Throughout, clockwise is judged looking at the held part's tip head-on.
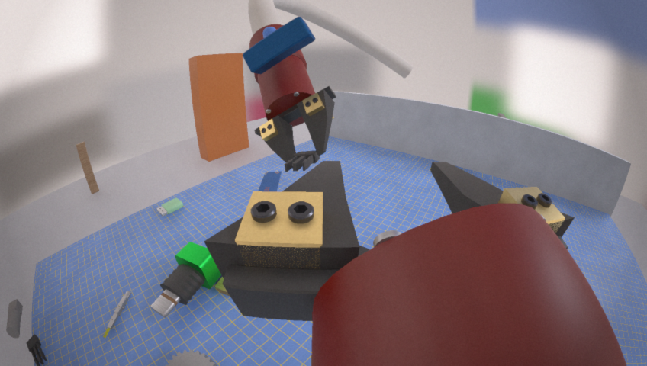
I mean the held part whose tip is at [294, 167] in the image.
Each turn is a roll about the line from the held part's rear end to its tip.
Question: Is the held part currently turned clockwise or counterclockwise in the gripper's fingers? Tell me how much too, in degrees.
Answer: 22 deg clockwise
